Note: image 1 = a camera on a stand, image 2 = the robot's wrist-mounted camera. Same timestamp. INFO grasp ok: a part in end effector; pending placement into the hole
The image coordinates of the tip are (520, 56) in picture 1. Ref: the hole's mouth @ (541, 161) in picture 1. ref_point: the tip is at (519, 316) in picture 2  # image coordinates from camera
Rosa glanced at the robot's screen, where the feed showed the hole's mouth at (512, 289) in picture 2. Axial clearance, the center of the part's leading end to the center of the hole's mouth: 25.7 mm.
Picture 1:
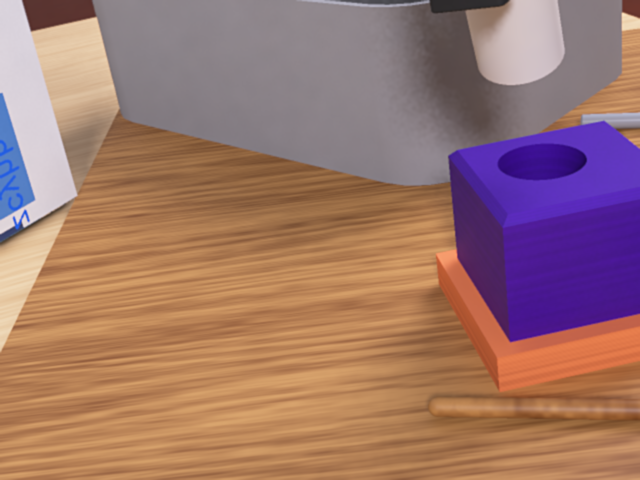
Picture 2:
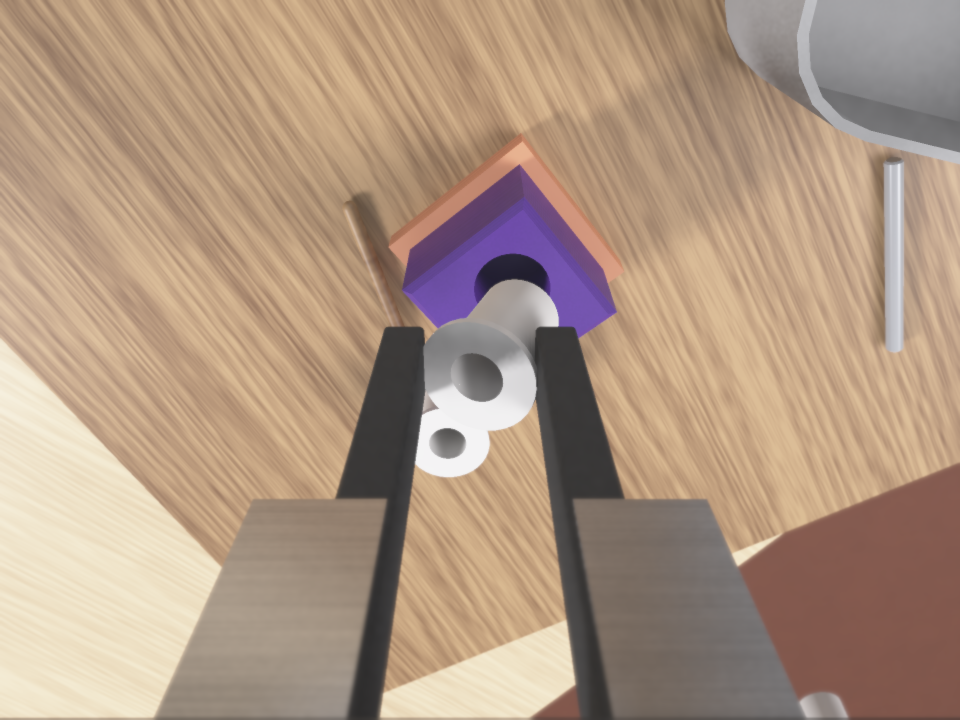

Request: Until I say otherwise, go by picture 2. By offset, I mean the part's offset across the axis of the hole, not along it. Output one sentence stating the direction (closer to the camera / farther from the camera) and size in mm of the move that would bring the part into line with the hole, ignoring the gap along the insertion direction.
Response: Move it 4 mm farther from the camera.
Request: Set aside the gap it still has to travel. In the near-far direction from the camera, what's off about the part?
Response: It's too near the camera.
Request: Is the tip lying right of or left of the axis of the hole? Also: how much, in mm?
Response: right, 1 mm
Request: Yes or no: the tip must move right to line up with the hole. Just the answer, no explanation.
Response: no
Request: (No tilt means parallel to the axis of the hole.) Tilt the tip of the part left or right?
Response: Left
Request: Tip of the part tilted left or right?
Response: Right
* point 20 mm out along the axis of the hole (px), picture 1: (538, 82)
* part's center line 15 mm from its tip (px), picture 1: (510, 3)
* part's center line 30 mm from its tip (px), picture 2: (478, 376)
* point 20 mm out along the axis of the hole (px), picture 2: (514, 322)
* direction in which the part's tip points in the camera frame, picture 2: [0.34, -0.47, 0.81]
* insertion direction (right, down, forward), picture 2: [0.00, -0.49, 0.87]
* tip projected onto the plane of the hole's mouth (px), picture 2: (515, 274)
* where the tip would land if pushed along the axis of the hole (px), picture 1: (525, 158)
